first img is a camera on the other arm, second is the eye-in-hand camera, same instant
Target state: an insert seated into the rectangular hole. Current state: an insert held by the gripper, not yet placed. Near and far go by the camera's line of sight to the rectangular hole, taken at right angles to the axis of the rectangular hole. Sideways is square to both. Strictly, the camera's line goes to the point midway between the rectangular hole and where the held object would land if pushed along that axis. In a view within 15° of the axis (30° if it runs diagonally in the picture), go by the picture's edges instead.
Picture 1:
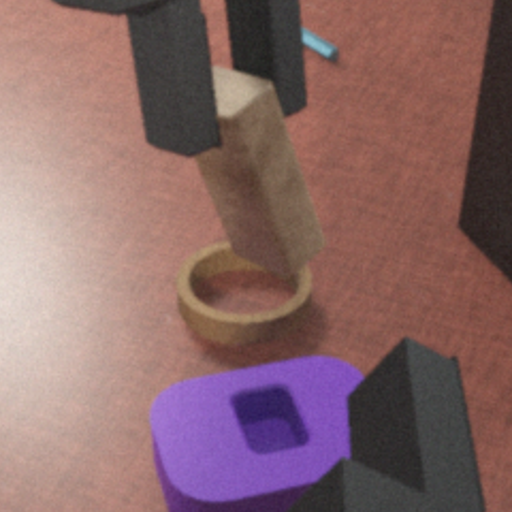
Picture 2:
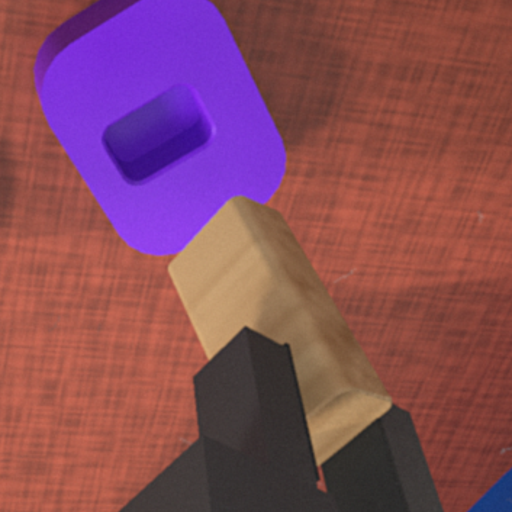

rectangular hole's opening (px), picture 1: x=270, y=417
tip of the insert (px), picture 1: x=279, y=248
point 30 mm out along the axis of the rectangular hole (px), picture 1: x=272, y=307
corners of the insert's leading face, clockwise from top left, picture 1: x=230, y=253, x=269, y=218, x=330, y=243, x=290, y=280
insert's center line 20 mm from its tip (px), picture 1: x=246, y=162
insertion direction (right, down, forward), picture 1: [-0.01, 0.75, 0.66]
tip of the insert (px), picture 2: x=223, y=241
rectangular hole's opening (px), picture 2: x=159, y=136
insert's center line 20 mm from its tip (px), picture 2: x=277, y=344
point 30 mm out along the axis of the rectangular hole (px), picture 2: x=199, y=206
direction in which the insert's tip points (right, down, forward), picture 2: [-0.26, -0.73, 0.63]
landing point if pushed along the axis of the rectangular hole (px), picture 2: x=159, y=130
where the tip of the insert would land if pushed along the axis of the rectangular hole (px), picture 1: x=275, y=418
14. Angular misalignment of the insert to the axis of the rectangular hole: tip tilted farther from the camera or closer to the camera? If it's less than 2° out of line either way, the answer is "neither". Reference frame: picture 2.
closer
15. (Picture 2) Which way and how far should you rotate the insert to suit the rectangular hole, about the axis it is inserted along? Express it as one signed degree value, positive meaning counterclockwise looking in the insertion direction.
-28°
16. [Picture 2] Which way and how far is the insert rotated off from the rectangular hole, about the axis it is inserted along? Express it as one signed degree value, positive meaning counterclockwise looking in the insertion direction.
+28°
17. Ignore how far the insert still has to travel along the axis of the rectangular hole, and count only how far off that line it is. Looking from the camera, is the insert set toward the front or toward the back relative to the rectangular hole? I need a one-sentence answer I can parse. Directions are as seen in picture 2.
It is set toward the front.
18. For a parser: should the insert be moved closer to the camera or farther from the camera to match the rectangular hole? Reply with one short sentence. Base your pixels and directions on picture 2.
It should be moved farther from the camera.
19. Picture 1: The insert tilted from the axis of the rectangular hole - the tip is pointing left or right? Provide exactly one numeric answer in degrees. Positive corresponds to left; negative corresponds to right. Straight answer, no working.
-17
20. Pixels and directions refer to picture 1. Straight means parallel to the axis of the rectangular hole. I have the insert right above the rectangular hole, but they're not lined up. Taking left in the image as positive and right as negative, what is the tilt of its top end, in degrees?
17°
